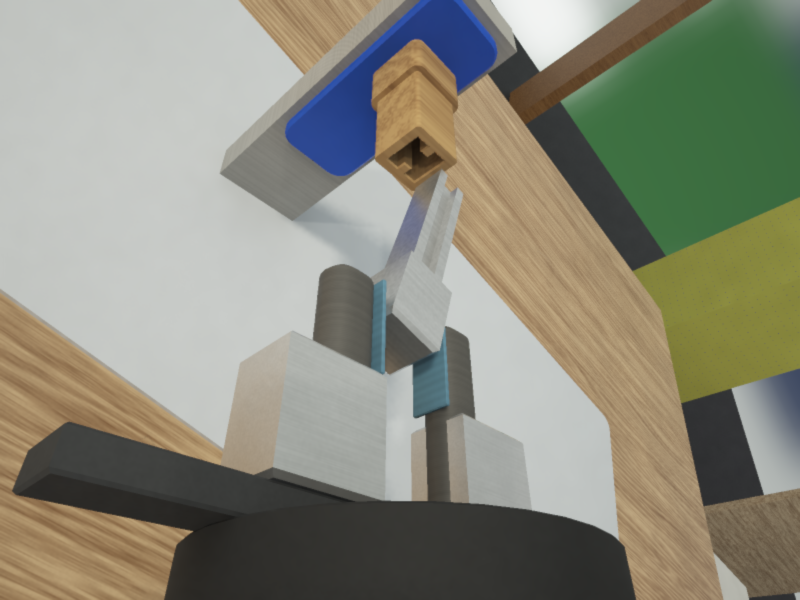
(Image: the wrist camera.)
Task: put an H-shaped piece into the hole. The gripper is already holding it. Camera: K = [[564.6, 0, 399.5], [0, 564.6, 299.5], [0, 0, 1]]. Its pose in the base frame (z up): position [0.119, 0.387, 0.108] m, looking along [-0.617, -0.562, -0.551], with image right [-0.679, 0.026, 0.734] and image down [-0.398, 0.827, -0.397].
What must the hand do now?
Swing the H-shaped piece's tail end 10° right and 16° to the far side, pivoting on its leading end. Shift the H-shaped piece 7.1 mm left and 9.1 mm to the near side. Then slide it straight in.
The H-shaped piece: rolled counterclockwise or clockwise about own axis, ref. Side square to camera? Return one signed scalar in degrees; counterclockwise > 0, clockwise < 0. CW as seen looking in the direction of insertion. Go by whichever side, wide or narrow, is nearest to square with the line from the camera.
-34
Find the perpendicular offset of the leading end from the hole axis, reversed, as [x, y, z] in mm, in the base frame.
[11.5, -0.5, 0.1]
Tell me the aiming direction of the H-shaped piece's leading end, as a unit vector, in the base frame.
[-0.37, -0.93, -0.04]
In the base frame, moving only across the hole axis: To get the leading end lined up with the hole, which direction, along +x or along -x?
+x
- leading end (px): (439,190)
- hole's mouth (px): (416,160)
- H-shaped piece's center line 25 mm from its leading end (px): (427,230)
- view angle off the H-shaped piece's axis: 28°
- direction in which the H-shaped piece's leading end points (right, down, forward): [0.20, -0.61, 0.77]
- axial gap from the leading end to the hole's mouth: 4.0 mm
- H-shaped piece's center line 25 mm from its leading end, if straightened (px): (443,249)
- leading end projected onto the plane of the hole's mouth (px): (439,181)
